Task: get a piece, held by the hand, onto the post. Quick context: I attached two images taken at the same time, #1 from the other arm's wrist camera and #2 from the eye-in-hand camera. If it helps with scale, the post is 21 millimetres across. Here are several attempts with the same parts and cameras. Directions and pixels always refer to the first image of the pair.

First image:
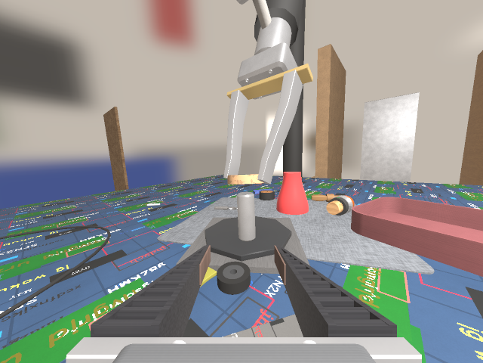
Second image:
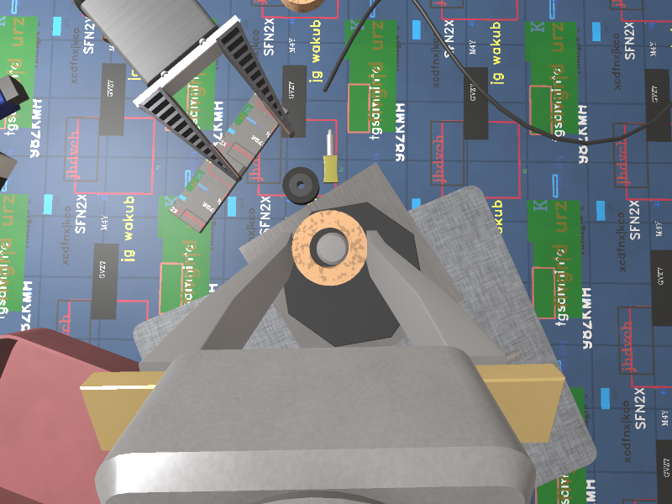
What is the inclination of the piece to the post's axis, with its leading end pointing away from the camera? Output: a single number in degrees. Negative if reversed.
-7
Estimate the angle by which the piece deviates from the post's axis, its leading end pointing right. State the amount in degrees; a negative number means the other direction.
-1
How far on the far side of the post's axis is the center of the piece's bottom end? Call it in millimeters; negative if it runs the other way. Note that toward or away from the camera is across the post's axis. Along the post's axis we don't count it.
-1.2
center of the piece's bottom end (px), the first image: (246, 183)

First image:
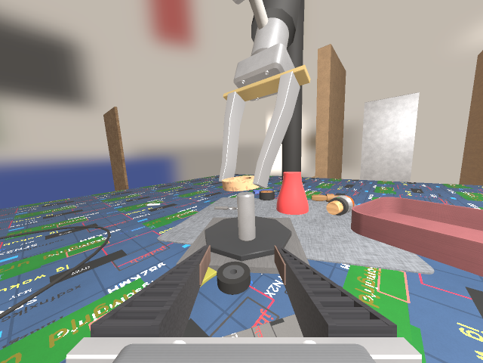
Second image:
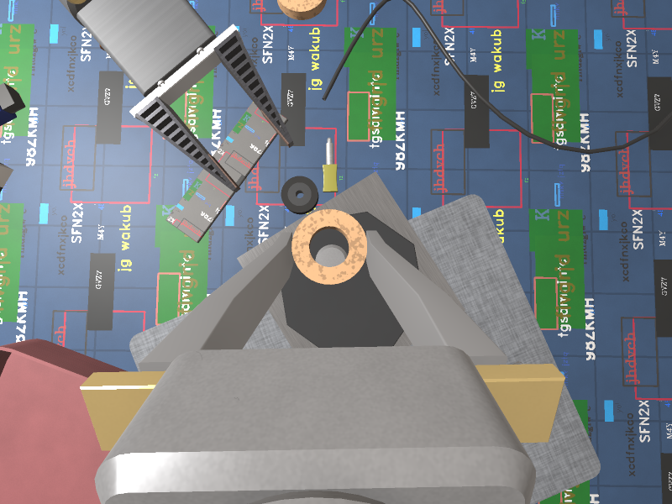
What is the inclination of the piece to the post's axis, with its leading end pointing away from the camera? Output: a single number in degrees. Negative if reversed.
0
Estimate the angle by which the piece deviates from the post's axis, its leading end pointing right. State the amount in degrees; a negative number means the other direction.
3
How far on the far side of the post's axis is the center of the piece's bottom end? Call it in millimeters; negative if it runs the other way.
-6.6
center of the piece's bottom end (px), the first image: (241, 187)

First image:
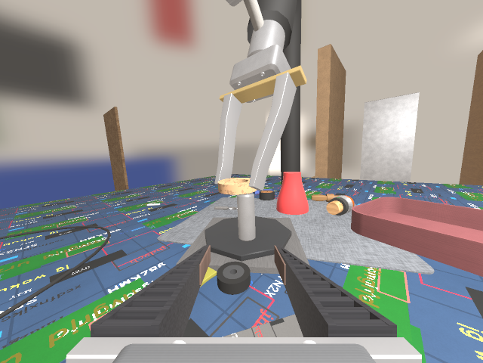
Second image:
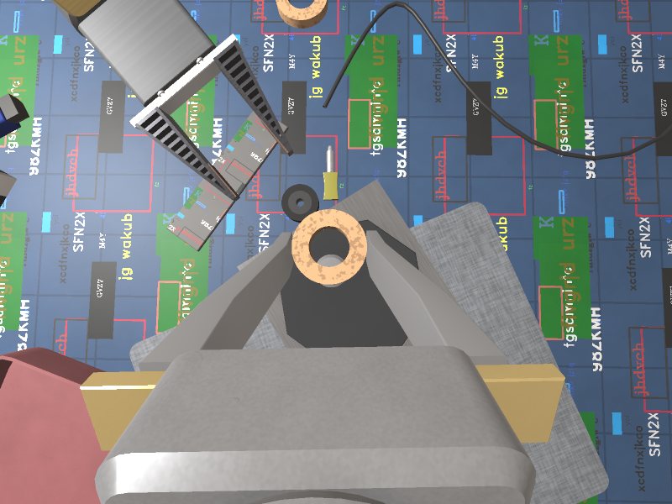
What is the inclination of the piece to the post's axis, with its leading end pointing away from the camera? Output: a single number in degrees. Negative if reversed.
2
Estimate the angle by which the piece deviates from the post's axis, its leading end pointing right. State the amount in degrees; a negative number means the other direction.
0
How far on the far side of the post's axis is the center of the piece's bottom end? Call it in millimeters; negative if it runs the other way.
-10.8
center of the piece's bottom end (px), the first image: (237, 189)

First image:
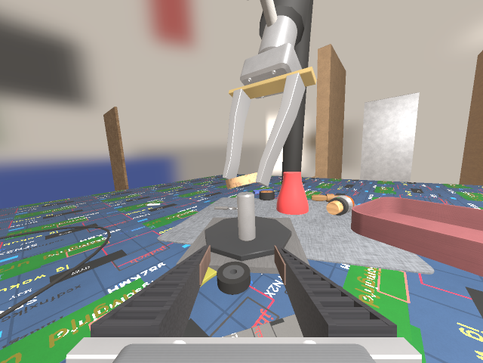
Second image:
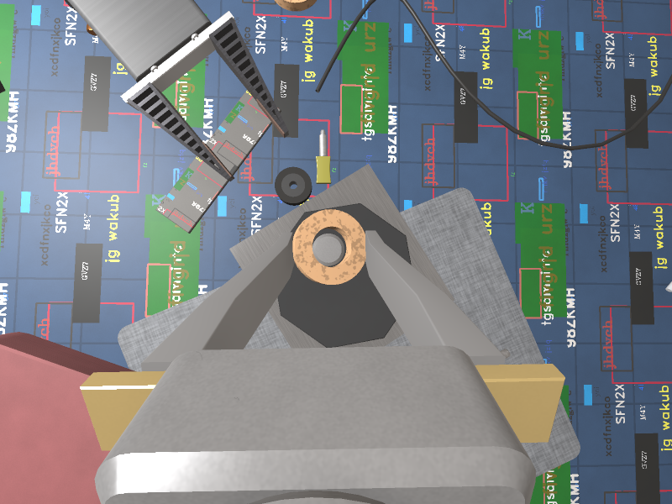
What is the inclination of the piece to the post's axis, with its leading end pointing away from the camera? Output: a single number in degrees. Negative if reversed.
-8
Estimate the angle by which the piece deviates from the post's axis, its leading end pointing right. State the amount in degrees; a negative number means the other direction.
11
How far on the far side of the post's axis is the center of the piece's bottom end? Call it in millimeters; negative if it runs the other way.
-0.7
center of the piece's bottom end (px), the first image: (245, 184)

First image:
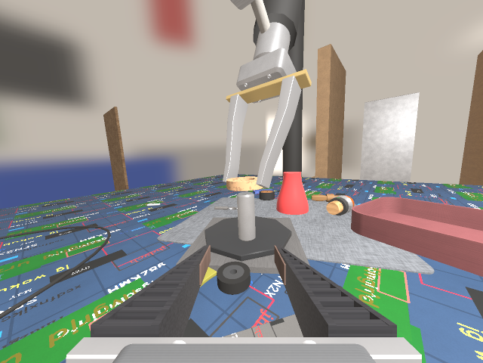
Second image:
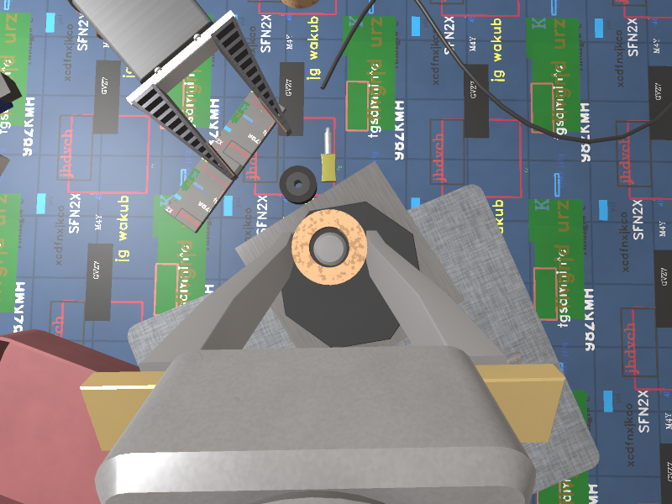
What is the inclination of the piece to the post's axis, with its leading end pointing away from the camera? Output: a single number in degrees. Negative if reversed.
0
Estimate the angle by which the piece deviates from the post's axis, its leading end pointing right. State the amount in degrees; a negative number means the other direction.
0
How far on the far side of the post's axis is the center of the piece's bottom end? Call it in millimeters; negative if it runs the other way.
0.0
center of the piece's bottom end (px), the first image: (245, 187)

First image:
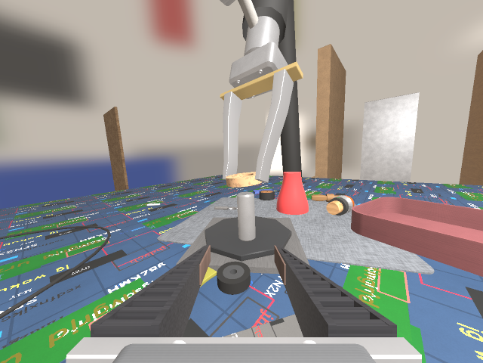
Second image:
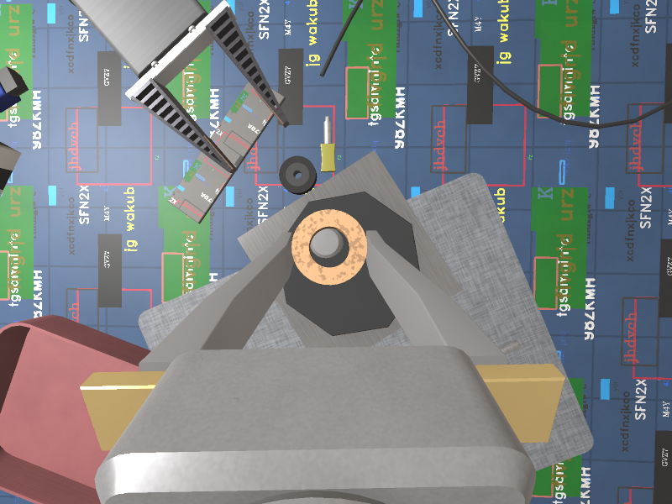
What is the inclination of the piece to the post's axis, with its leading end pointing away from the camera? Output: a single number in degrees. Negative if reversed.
1
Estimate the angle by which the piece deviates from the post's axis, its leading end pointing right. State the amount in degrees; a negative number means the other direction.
4
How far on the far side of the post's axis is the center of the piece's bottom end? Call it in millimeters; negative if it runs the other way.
5.2
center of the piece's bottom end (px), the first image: (244, 183)
